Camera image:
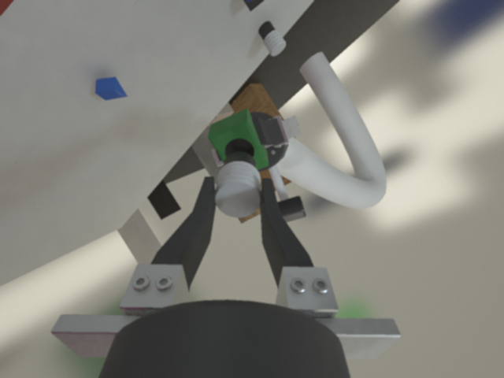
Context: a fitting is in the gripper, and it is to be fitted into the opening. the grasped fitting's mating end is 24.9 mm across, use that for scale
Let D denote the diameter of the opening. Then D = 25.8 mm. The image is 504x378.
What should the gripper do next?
Swing the fitting's rear end 3° further from the camera, pivoting on its tip. Move the fitting 1 mm to the left and 4 mm further from the camera. Then push it straight in.
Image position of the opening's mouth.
(239, 152)
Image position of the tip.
(239, 165)
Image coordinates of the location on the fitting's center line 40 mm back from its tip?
(238, 197)
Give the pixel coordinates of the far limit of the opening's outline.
(238, 164)
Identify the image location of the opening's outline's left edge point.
(224, 151)
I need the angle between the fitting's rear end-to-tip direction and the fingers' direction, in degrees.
4°
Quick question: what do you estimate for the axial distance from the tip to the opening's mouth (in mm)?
27 mm
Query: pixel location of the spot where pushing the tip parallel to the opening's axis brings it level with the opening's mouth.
(240, 148)
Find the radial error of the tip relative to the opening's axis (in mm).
4 mm
